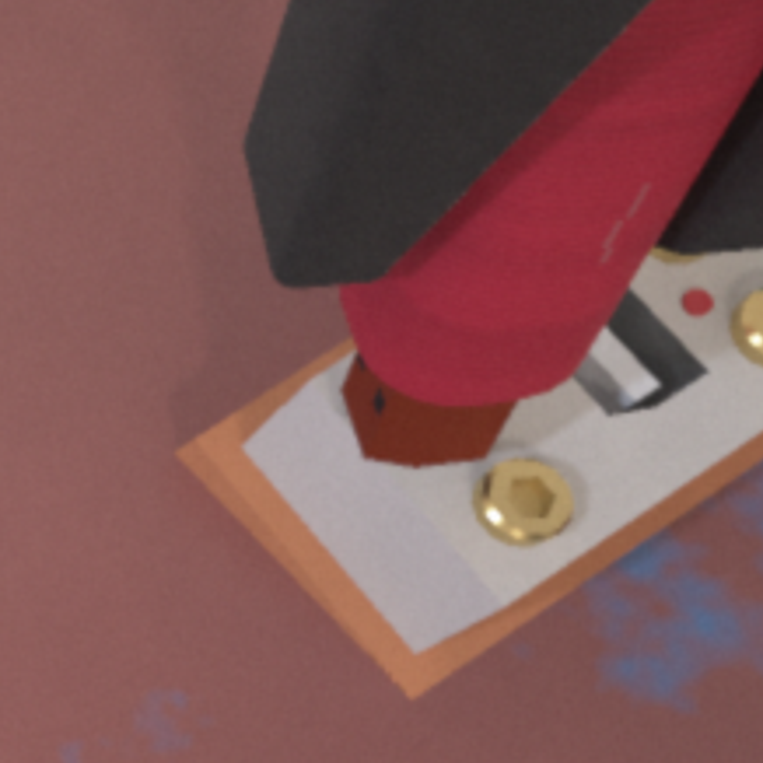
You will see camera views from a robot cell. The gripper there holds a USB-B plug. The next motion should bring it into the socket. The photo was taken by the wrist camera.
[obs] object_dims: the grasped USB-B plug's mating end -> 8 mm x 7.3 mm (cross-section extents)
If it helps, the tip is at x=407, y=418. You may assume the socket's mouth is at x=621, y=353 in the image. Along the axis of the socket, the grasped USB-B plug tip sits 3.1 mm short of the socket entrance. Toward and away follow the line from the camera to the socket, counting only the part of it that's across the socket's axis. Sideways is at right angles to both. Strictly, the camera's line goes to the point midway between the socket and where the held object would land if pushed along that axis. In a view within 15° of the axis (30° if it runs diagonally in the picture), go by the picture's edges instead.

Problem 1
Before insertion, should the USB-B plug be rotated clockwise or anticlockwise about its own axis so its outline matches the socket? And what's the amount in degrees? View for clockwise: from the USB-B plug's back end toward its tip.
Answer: 29° anticlockwise
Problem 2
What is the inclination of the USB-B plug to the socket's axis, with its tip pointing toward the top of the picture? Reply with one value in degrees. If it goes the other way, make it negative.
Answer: -14
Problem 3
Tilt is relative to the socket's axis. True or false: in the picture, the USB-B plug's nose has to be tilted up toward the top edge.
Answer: True
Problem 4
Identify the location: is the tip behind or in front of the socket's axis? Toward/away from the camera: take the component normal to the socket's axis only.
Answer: in front
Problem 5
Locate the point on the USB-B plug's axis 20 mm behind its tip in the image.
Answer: x=496, y=234
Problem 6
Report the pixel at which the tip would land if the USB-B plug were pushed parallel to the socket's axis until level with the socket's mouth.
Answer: x=387, y=434
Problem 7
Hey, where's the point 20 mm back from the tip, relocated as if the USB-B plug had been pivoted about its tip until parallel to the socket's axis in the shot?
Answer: x=562, y=291
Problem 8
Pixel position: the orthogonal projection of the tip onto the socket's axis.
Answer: x=646, y=335
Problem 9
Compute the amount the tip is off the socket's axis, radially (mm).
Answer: 17.6
